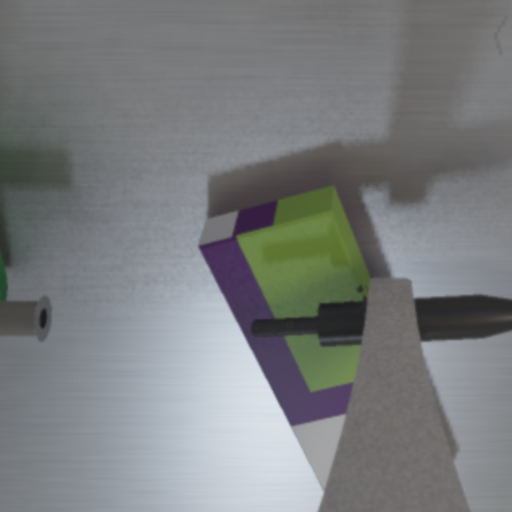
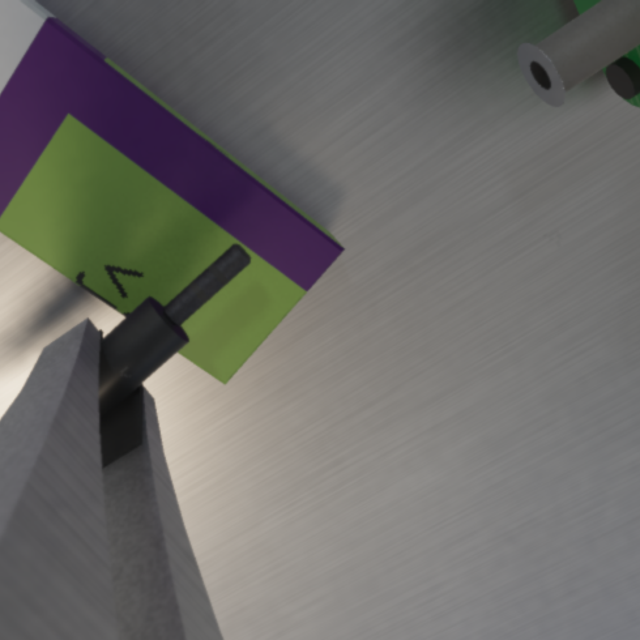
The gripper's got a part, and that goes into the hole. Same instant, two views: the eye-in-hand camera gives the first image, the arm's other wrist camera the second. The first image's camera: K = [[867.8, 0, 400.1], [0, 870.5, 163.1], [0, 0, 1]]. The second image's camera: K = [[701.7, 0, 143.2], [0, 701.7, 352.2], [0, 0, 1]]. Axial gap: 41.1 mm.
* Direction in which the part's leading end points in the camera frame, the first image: [-0.99, 0.07, 0.10]
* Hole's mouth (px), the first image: [43, 318]

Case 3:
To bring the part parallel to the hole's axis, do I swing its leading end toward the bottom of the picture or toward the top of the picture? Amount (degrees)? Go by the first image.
Up, 3.3°
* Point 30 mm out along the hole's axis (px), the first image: [195, 319]
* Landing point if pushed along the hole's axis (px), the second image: [532, 58]
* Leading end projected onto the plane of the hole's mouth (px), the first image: [45, 327]
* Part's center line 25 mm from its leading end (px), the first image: [376, 322]
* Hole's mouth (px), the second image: [540, 75]
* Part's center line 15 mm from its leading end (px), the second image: [163, 323]

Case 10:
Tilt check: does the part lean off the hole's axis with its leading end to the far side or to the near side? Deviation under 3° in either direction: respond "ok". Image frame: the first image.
Far side

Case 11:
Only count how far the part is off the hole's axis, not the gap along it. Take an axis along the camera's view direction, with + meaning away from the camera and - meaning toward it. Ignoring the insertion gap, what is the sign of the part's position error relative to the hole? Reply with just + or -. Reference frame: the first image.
+

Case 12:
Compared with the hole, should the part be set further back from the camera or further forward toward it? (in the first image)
Further forward
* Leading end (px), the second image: [245, 250]
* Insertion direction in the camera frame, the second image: [0.81, -0.53, -0.25]
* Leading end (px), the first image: [252, 328]
